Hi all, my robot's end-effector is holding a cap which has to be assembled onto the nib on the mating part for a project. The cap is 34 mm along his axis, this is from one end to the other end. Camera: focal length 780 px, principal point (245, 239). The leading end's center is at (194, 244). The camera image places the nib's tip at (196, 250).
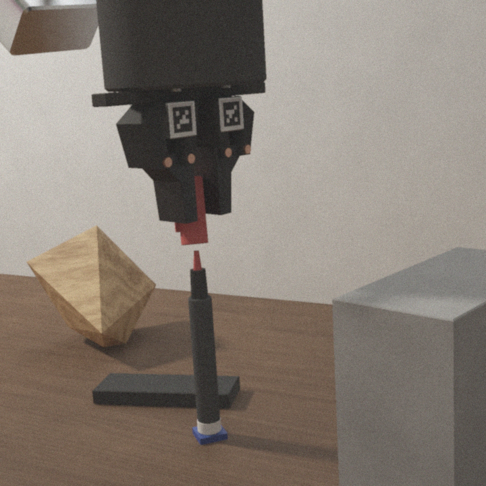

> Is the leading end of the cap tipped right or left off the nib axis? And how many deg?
Right, 1.2°
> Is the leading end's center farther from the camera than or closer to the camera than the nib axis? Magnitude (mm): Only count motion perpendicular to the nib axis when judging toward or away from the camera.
Hard to tell from this view: probably between 4.0 mm closer and 6.0 mm farther. A closer look or another angle would help.
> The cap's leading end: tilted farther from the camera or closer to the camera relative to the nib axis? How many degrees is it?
Closer, 13.1°
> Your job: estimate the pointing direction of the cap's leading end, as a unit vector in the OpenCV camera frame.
[0.10, 1.00, -0.02]
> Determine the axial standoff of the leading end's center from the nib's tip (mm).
3.4 mm
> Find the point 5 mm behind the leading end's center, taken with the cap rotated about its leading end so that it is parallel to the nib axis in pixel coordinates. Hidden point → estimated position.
(194, 234)
